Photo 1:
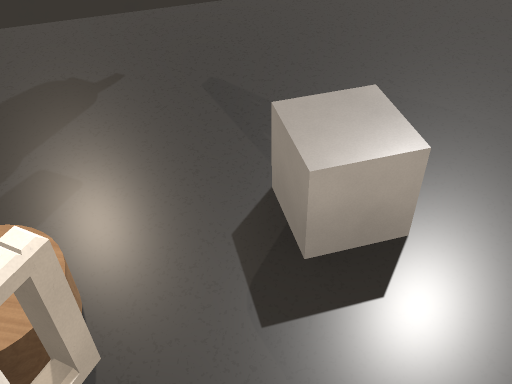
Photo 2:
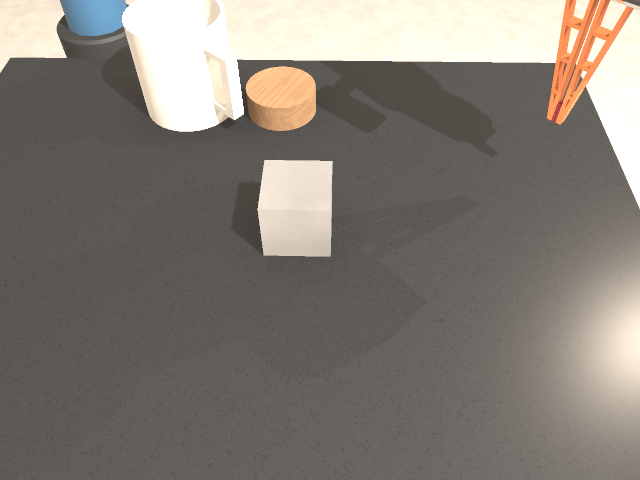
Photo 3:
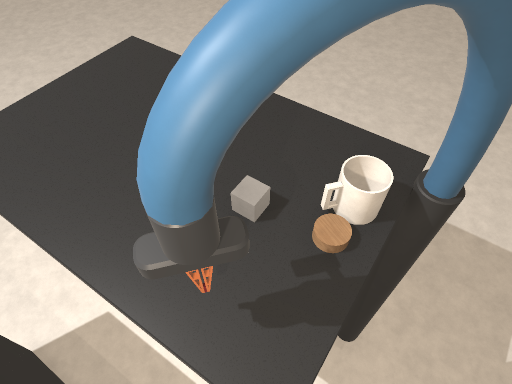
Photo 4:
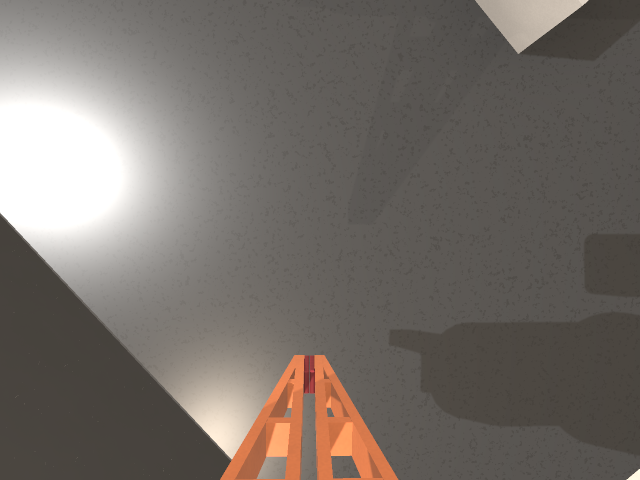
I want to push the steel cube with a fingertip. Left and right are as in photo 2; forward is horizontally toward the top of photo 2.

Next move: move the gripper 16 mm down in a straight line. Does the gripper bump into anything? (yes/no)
no
